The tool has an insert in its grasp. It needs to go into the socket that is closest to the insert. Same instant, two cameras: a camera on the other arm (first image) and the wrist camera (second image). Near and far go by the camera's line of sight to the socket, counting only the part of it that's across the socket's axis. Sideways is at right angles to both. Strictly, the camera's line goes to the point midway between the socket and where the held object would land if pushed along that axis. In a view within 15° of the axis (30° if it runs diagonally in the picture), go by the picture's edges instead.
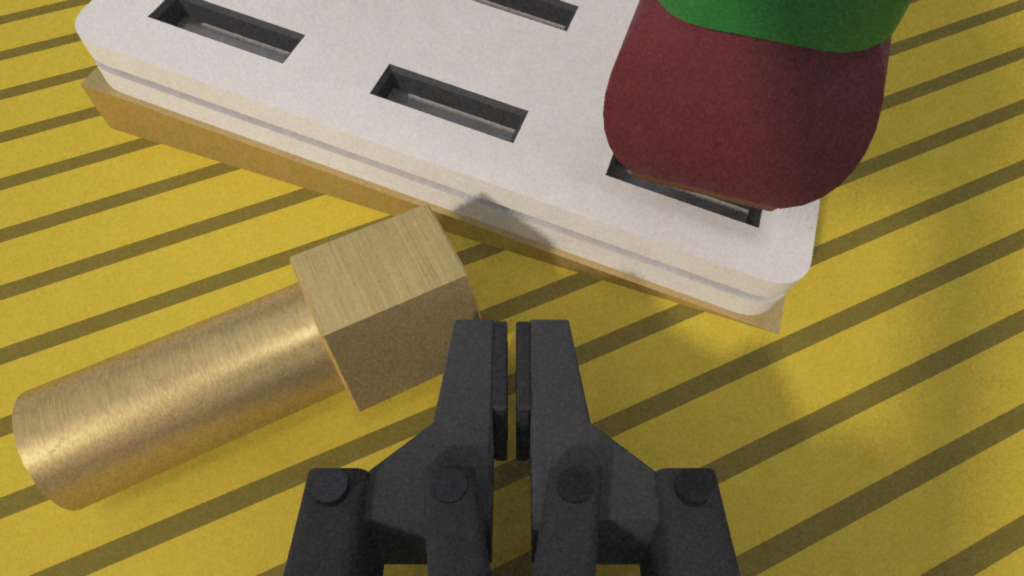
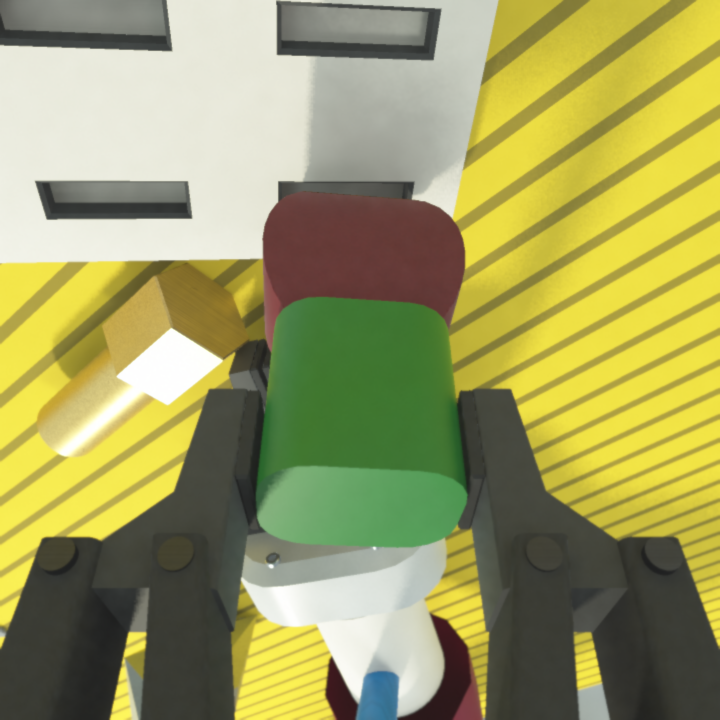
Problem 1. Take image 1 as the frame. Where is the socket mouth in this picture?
[686, 183]
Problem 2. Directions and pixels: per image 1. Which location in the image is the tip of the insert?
[704, 182]
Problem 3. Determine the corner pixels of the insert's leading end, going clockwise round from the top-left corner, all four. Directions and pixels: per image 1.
[641, 155], [775, 188], [770, 211], [634, 177]
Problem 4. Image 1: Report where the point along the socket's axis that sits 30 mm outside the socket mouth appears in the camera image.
[748, 69]
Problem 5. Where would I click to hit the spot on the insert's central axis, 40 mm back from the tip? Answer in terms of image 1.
[763, 14]
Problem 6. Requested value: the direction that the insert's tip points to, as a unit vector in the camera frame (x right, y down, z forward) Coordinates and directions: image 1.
[0.05, 0.46, 0.89]
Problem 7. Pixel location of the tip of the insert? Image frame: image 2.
[360, 206]
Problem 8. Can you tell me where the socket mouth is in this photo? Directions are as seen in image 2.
[346, 200]
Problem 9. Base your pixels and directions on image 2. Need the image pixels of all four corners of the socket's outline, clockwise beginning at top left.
[282, 185], [410, 185], [405, 214], [282, 214]
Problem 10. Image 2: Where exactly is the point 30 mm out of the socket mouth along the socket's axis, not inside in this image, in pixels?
[364, 275]
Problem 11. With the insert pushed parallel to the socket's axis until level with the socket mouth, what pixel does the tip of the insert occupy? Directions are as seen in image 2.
[358, 201]
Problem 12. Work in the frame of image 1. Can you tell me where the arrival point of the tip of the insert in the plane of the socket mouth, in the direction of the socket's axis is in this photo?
[700, 189]
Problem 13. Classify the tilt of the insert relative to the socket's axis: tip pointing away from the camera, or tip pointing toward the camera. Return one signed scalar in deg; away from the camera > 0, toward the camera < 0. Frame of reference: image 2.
-1
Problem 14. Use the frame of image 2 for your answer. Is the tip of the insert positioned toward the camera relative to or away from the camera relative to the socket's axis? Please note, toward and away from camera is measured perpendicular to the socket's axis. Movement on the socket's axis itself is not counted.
away
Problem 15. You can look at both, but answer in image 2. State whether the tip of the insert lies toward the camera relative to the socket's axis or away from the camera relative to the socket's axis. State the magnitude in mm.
away, 1.2 mm
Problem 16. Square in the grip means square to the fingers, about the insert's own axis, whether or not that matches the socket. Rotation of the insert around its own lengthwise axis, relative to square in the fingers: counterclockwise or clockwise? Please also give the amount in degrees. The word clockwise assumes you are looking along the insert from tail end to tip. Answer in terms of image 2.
clockwise, 5 degrees
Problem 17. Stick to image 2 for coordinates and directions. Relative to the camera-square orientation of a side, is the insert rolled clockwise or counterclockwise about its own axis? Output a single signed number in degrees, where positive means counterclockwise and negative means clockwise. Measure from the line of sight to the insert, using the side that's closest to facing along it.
-5
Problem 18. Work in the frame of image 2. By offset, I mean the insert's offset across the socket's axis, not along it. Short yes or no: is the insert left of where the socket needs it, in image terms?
No
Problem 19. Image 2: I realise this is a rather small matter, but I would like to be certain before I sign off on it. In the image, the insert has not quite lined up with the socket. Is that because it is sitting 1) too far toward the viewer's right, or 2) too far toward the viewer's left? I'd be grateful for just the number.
1
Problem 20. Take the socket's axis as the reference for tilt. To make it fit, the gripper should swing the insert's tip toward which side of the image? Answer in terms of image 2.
Left
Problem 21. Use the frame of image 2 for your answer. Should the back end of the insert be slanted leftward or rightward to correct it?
It should be slanted rightward.
